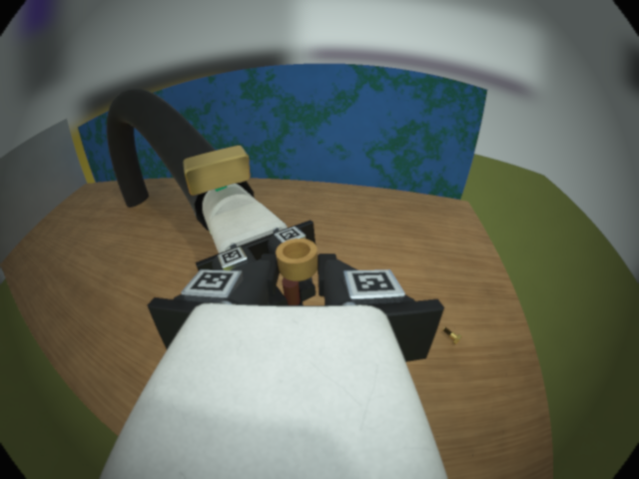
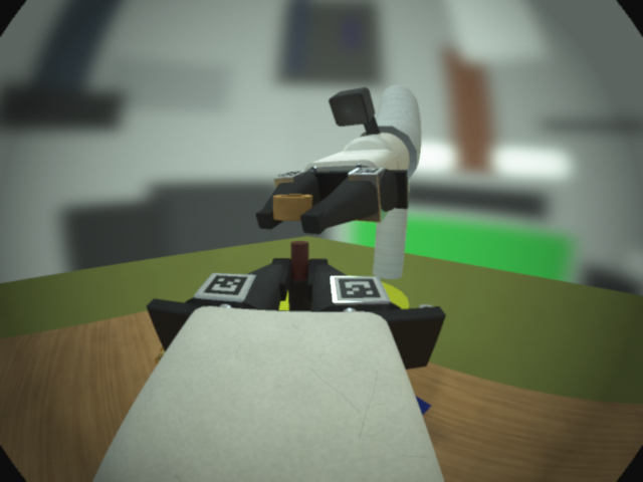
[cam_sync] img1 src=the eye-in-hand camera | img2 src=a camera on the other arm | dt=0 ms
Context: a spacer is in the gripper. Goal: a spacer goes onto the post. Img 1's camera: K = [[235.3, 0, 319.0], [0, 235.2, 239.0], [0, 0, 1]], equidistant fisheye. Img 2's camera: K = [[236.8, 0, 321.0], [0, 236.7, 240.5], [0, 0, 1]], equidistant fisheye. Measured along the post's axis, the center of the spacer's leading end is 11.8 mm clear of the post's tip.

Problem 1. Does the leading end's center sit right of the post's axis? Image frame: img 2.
No

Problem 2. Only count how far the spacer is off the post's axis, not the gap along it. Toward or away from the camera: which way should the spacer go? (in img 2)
Toward the camera

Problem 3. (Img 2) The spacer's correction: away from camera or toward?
Toward the camera.

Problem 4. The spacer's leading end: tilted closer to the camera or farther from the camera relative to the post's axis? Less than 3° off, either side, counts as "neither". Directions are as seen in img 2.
Farther

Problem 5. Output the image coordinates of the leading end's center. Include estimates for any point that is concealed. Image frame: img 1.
(298, 267)

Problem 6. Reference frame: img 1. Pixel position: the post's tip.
(290, 281)

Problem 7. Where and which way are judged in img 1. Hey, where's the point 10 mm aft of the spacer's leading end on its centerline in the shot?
(296, 251)

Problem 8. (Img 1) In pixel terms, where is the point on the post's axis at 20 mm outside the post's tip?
(286, 253)

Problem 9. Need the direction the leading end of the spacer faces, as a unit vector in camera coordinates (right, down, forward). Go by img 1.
[0.04, 0.82, 0.57]

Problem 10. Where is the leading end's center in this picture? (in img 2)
(292, 217)

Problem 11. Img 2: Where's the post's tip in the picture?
(299, 242)

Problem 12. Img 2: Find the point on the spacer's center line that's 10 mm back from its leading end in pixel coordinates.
(292, 197)

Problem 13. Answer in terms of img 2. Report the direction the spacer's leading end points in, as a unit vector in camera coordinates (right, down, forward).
[-0.01, 0.96, 0.26]

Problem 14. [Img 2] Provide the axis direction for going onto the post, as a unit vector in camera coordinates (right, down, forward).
[-0.02, 0.98, 0.17]

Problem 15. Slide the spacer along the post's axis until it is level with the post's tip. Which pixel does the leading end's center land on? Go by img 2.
(292, 241)

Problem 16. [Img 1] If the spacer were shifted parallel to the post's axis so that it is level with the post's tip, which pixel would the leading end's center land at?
(299, 283)

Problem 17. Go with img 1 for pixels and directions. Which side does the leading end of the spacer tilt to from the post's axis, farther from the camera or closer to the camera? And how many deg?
Closer, 5°
